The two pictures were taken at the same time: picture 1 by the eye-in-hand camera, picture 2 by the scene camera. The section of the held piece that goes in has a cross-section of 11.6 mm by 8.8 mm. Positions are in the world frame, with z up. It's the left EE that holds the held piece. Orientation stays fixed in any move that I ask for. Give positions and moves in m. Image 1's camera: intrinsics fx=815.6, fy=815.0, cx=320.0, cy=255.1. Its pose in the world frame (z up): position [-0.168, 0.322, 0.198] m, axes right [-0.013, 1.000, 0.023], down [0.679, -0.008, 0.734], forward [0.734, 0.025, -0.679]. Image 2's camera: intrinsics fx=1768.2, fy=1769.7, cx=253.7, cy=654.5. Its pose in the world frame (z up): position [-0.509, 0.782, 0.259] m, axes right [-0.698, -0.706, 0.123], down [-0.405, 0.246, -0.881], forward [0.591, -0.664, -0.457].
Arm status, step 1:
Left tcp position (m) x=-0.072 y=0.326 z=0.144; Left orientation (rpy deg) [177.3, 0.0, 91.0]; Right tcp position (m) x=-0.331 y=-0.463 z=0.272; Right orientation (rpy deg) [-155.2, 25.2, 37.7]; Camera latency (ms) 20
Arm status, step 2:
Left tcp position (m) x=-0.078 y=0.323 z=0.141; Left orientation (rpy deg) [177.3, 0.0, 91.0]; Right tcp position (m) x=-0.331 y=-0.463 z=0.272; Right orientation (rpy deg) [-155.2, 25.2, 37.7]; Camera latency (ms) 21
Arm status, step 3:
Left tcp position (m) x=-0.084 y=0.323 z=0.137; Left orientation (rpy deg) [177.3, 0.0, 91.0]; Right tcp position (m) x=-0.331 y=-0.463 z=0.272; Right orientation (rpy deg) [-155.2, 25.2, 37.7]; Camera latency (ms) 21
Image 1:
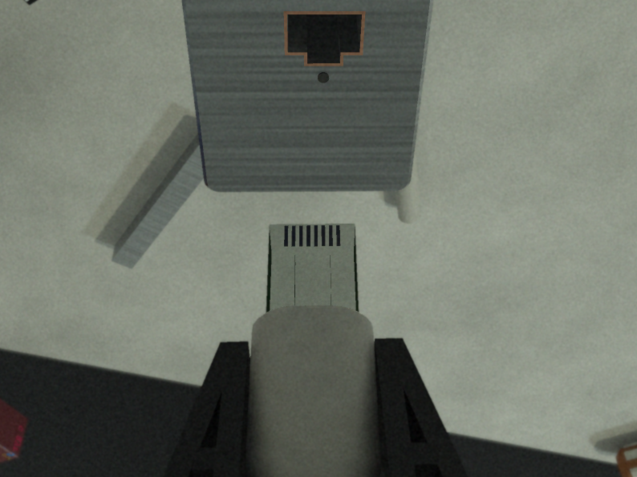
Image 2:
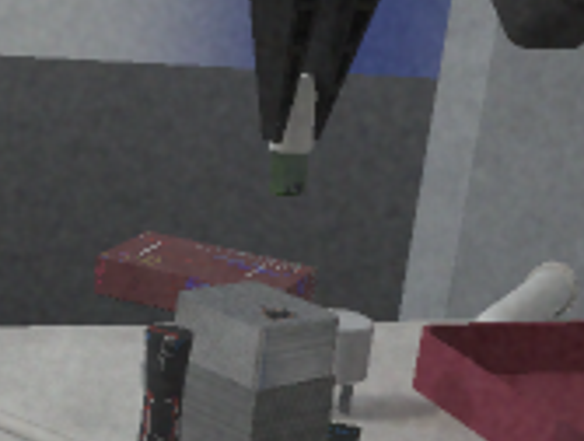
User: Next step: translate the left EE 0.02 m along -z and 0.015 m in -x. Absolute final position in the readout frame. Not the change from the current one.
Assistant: x=-0.099 y=0.323 z=0.117
